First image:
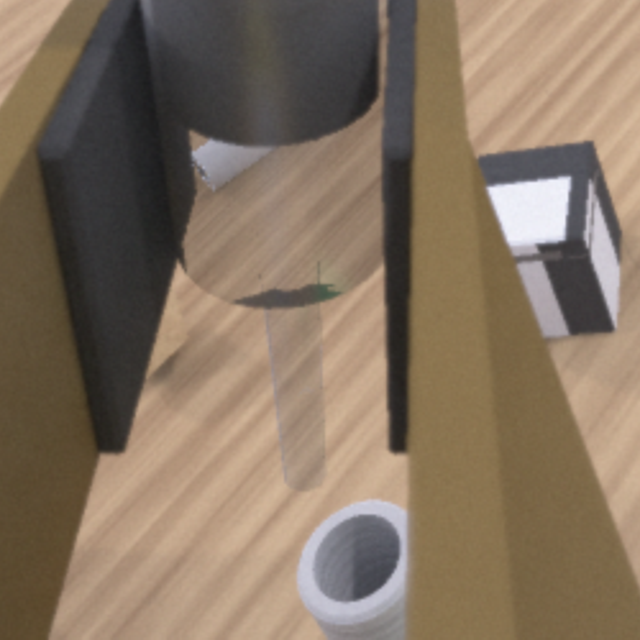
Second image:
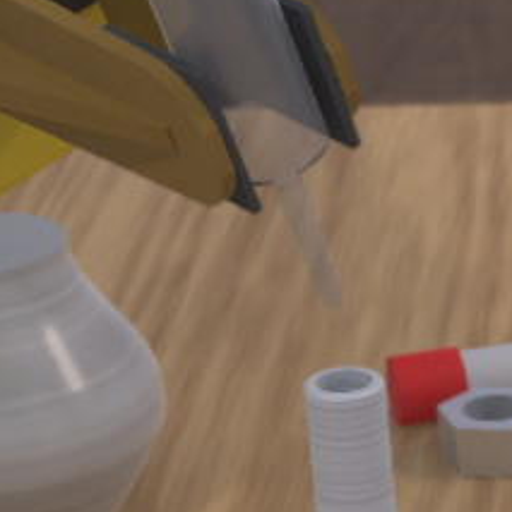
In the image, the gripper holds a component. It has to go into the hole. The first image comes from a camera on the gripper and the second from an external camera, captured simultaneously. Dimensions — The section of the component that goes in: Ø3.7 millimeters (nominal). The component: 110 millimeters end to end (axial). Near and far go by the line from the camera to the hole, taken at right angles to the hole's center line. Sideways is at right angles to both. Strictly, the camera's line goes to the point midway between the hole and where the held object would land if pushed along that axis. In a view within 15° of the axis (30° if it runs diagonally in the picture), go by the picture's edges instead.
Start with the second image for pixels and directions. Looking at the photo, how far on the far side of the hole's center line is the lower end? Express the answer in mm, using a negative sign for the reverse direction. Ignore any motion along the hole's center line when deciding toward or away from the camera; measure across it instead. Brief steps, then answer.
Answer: The second image: lower end at [334, 300], hole at [343, 381]
The first image: lower end at [305, 473], hole at [356, 556]
Let g be the gap along the axis, d the offset away from the second image's camera, and s the offset to the right in the second image
s ≈ -0.2 mm
In the second image it looks 9.9 mm out along the axis: 0.92 g + 0.39 d = 9.9
In the first image it looks -0.1 mm across the axis (right is positive): -0.87 d - 0.48 s = -0.1
Solving: g = 10.7 mm, d = 0.2 mm
So: 0.2

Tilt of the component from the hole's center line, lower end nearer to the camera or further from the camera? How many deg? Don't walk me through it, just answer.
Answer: 12° further

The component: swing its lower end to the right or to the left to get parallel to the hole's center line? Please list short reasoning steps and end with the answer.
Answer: Lower end at [334, 300]
30 mm back along its center line: [251, 94]
If it were straight, that would be at [311, 62]
The difference has a component of 62.5 px to the left
At about 8.73 px/mm, that's 62.5 / 8.73 = 7.2 mm
Its back end leans asin(7.2 / 30) = 14° that way, so its lower end points to the right
So: left

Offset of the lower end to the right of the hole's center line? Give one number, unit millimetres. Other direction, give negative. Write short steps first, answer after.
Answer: Lower end at [334, 300], hole at [343, 381]
Gap along the axis ≈ 10.7 mm
Pushed straight in, it lands at [342, 380]
Its miss has a component of 1.2 px to the left
Scale that way ≈ 8.16 px/mm
Offset = 1.2 / 8.16 = 0.1 mm
So: -0.1

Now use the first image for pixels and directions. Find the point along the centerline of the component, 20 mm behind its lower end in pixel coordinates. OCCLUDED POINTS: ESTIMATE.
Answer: [288, 255]

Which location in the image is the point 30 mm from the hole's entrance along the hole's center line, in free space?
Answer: [192, 283]

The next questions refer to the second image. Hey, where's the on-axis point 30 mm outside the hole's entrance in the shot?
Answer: [321, 150]

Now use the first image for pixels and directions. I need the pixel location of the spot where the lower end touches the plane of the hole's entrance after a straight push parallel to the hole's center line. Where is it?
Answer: [356, 559]
